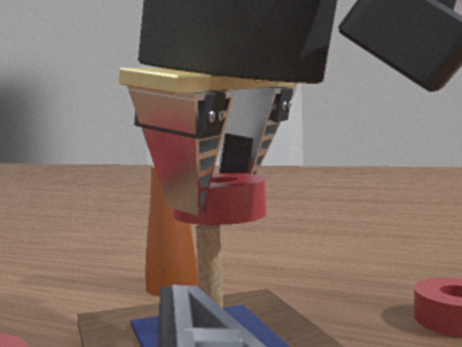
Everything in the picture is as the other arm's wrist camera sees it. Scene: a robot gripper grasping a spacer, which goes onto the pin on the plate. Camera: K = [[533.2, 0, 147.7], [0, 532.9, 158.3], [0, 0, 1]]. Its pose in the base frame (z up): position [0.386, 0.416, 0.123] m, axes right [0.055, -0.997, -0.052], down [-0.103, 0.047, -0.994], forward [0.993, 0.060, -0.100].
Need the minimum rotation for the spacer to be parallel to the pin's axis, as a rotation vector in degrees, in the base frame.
[0, 0, 0]

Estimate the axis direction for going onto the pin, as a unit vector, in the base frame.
[0.00, 0.00, -1.00]

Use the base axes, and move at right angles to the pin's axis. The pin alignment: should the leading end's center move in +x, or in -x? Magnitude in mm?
Can't tell exactly from this view: somewhere between 2.0 mm -x and 10.0 mm +x. A closer look or another angle would help.

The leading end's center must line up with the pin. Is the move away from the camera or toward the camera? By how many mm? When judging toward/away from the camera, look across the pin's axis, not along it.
Hard to tell from this view: probably between 4.0 mm away and 16.0 mm away. A closer look or another angle would help.

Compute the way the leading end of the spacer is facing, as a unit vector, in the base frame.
[0.00, 0.00, -1.00]

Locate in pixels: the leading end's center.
(218, 214)

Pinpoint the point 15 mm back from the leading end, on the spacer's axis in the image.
(217, 183)

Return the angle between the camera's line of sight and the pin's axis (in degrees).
77 deg

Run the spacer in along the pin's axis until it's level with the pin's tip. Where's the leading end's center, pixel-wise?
(219, 229)

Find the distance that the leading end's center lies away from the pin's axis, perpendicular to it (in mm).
8.4 mm
